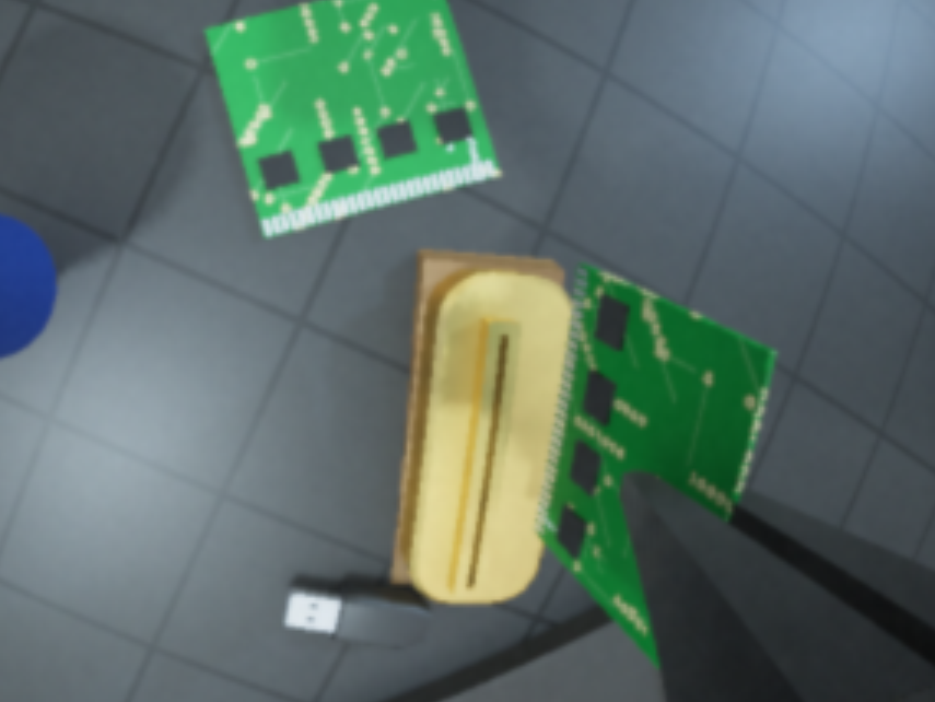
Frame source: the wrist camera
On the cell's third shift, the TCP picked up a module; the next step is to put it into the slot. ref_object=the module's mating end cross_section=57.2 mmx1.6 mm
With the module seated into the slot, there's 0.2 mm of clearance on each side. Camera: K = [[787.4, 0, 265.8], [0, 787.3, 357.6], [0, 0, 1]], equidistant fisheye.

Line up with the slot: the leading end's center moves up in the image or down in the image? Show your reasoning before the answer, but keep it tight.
Leading end at [559, 405], slot at [488, 468]
Gap along the axis ≈ 11.6 mm
Pushed straight in, it lands at [538, 391]
Its miss has a component of 75.5 px up in the image
Scale that way ≈ 4.56 px/mm
Offset = 75.5 / 4.56 = 16.6 mm
Answer: Down

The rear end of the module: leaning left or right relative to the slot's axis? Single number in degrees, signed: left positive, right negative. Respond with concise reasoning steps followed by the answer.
Leading end at [559, 405]
20 mm back along its center line: [615, 448]
If it were straight, that would be at [601, 434]
The difference has a component of 17.0 px right
At about 4.97 px/mm, that's 17.0 / 4.97 = 3.4 mm
Its rear end leans asin(3.4 / 20) = 10° that way, so its leading end points left
Answer: -10

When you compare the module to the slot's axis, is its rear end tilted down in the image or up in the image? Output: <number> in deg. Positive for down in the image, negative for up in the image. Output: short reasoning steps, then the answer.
Leading end at [559, 405]
20 mm back along its center line: [615, 448]
If it were straight, that would be at [601, 434]
The difference has a component of 16.0 px down in the image
At about 5.5 px/mm, that's 16.0 / 5.5 = 2.9 mm
Its rear end leans asin(2.9 / 20) = 8° that way, so its leading end points up in the image
Answer: +8

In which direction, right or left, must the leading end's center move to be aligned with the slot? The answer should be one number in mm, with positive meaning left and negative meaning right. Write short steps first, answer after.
Leading end at [559, 405], slot at [488, 468]
Gap along the axis ≈ 11.6 mm
Pushed straight in, it lands at [538, 391]
Its miss has a component of 44.1 px right
Scale that way ≈ 4.39 px/mm
Offset = 44.1 / 4.39 = 10.0 mm
Answer: +10.0

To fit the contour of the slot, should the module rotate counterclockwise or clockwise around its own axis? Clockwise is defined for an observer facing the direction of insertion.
Clockwise

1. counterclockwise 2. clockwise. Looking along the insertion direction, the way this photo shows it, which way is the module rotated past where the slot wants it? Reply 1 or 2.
1
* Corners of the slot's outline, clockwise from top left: [500, 337], [508, 337], [474, 586], [466, 586]
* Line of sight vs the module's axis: 40°
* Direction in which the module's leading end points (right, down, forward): [-0.20, -0.33, 0.92]
